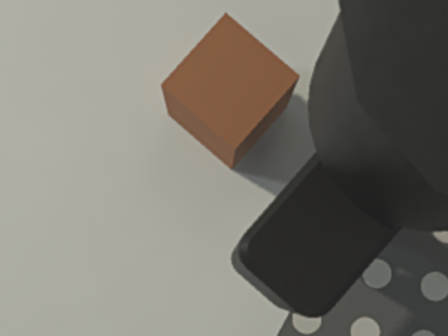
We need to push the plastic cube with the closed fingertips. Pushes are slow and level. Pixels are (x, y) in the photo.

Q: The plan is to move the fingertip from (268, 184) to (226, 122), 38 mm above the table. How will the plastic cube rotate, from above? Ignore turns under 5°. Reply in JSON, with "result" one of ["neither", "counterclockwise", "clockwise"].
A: {"result": "clockwise"}
